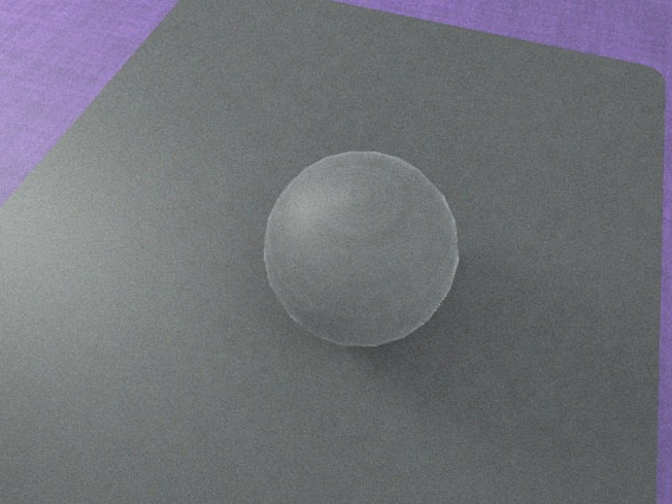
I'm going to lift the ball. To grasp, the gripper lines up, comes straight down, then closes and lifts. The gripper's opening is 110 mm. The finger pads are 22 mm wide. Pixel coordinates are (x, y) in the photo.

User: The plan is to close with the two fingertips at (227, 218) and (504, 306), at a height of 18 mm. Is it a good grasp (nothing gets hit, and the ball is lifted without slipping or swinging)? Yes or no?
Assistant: Yes
